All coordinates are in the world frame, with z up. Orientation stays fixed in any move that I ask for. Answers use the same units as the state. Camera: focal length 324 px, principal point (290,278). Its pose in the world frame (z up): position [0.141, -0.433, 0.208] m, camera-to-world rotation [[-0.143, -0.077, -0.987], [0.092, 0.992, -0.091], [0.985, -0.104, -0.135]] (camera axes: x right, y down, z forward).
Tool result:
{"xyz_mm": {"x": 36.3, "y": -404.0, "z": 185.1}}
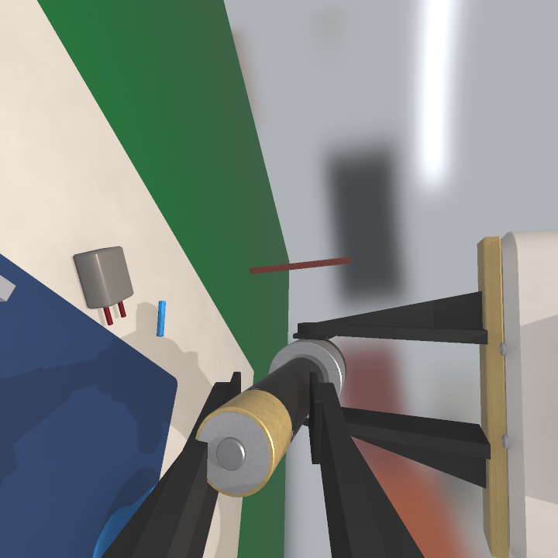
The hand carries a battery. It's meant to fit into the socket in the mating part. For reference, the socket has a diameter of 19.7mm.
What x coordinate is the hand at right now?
36.3 mm
